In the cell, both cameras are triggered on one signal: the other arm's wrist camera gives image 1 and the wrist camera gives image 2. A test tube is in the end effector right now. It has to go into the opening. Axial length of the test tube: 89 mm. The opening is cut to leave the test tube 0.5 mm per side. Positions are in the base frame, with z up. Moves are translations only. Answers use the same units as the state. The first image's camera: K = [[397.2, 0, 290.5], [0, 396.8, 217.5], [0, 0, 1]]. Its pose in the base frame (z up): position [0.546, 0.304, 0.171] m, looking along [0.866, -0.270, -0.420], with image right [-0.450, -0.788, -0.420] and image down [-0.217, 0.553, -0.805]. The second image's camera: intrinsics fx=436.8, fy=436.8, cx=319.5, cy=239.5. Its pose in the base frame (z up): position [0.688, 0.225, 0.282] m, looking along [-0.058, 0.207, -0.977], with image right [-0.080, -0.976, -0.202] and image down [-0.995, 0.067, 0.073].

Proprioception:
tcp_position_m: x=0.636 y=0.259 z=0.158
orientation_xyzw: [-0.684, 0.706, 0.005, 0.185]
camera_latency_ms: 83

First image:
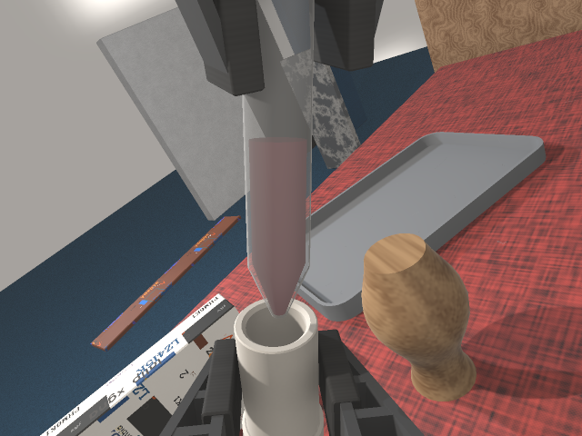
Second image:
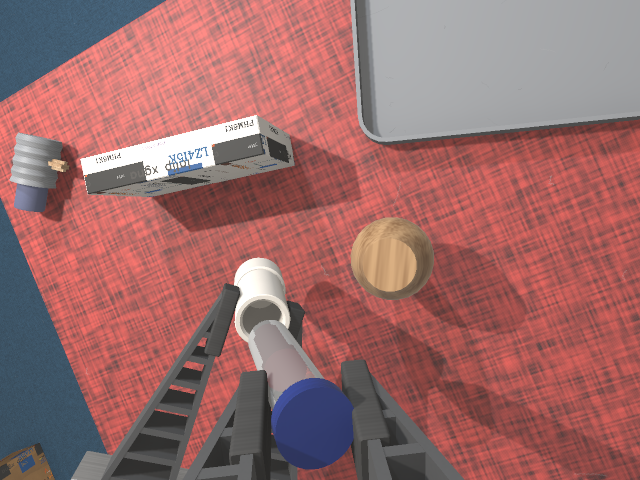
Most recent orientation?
[-0.684, 0.706, 0.005, 0.185]
